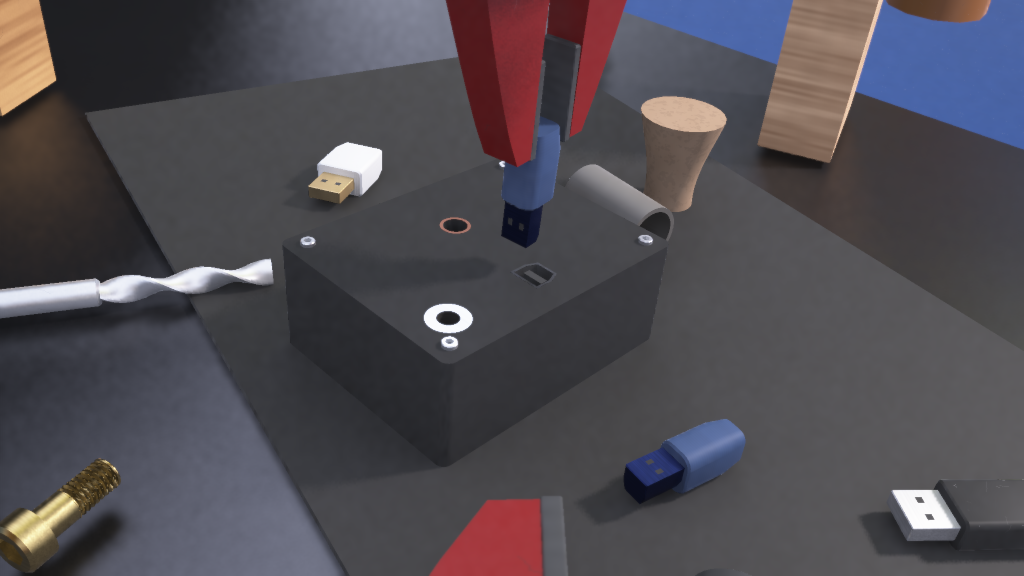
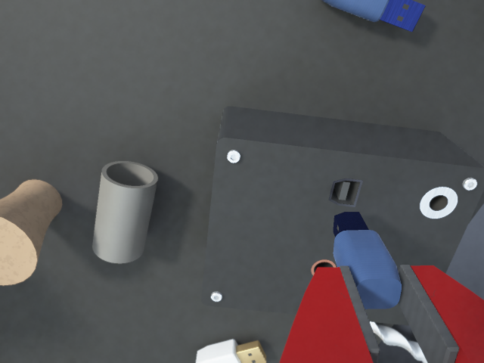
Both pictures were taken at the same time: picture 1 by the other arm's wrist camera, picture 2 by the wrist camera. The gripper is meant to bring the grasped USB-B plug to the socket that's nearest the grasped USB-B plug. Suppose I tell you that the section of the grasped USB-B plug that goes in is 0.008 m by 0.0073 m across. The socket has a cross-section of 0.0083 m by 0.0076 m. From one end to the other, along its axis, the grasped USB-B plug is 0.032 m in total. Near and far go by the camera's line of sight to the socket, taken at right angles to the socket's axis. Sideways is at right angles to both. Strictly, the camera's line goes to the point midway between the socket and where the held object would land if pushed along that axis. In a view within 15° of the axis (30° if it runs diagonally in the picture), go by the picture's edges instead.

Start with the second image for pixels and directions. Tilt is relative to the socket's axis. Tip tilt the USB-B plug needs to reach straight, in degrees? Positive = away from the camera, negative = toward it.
-2°

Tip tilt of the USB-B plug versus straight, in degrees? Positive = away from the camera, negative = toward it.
+2°

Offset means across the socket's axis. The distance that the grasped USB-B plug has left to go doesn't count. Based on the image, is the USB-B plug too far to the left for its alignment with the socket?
Yes

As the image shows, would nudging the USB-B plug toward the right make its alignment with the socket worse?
No

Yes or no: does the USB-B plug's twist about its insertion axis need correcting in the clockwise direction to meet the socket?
Yes

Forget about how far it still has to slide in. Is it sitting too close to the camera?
No

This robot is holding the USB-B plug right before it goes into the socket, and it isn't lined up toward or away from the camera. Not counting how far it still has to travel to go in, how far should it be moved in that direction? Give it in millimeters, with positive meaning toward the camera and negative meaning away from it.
+5.1 mm

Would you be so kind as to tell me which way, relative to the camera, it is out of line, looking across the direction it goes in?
Away from the camera
